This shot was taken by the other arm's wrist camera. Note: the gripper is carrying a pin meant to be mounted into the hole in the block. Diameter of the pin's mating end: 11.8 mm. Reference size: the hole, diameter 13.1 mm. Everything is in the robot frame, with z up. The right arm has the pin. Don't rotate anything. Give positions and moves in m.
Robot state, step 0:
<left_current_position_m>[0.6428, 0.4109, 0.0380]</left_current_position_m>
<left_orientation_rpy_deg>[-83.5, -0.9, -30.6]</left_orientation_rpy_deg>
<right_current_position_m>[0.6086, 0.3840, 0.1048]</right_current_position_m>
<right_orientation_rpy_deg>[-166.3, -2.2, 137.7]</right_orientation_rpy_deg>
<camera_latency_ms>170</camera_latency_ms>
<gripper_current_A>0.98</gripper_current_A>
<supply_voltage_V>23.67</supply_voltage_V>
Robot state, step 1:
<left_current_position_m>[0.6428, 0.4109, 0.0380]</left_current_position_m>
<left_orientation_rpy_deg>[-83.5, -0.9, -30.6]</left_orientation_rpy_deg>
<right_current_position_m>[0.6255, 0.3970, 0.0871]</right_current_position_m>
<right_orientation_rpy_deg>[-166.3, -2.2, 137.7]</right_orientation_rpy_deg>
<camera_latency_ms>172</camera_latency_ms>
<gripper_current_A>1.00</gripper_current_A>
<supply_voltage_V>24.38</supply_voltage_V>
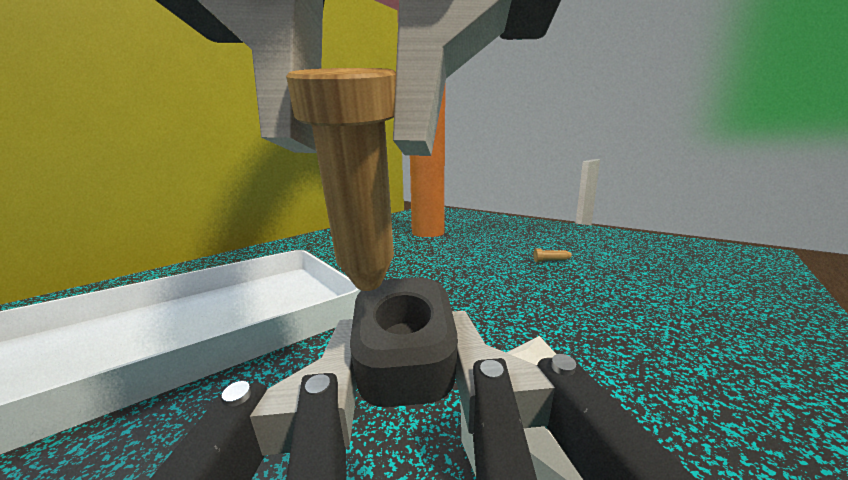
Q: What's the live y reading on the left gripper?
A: 0.4109 m

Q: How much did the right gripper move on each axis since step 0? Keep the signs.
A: [0.0169, 0.0130, -0.0177]

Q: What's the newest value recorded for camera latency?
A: 172 ms
